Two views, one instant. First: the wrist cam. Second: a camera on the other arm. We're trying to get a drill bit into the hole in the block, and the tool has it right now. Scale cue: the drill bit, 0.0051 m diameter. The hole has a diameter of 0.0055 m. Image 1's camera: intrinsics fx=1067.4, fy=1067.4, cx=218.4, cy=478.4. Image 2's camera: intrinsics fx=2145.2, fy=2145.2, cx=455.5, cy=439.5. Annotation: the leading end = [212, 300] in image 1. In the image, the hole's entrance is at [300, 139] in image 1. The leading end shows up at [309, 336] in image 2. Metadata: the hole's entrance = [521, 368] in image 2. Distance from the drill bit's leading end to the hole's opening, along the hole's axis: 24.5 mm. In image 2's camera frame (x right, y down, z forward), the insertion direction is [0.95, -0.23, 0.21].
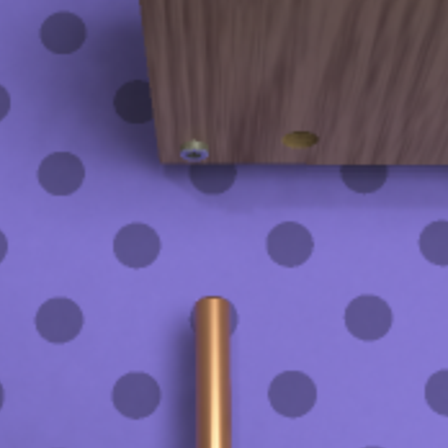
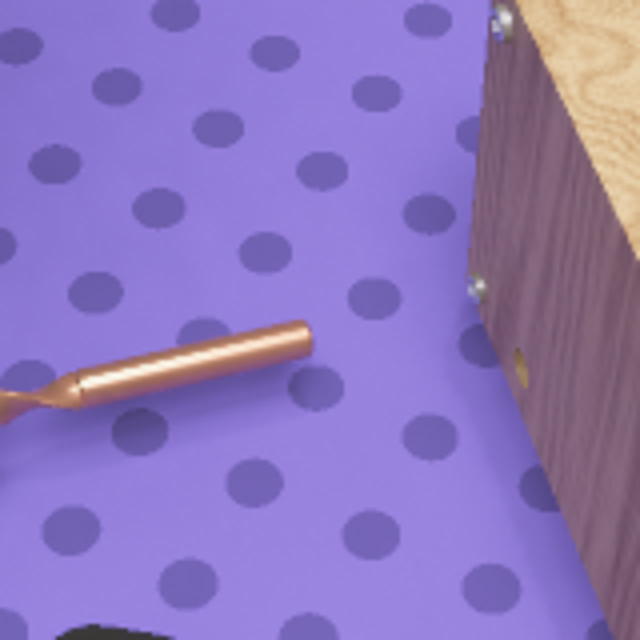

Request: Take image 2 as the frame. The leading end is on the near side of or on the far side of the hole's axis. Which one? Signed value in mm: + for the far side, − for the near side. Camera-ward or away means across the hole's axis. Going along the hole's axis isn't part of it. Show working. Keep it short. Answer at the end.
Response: Image 2: leading end at [309, 336], hole at [521, 368]
Image 1: leading end at [212, 300], hole at [300, 139]
Let g be the gap along the axis, d the offset away from image 2's camera, and s the offset downward in image 2
s ≈ -10.2 mm
In image 2 it looks 25.6 mm out along the axis: 0.97 g + 0.25 d = 25.6
In image 1 it looks -12.8 mm across the axis (right is positive): -0.63 d + 0.78 s = -12.8
Solving: g = 24.4 mm, d = 7.7 mm
Answer: +7.7
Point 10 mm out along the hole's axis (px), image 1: [300, 204]
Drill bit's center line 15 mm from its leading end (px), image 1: [213, 401]
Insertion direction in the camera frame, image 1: [0.01, -0.99, 0.15]
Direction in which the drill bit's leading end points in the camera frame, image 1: [-0.01, -0.98, 0.18]
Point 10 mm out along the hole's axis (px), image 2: [447, 386]
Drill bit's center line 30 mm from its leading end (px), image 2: [80, 389]
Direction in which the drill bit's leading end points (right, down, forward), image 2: [0.94, -0.23, 0.25]
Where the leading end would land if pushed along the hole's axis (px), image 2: [489, 295]
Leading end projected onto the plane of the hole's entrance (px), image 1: [213, 141]
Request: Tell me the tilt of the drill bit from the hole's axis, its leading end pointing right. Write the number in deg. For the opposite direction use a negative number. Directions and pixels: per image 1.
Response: -1
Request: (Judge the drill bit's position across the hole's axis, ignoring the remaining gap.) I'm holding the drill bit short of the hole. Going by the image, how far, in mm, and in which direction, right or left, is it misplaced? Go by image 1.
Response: 12.8 mm, left
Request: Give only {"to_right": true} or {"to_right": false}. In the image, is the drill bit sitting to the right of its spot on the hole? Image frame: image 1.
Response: {"to_right": false}
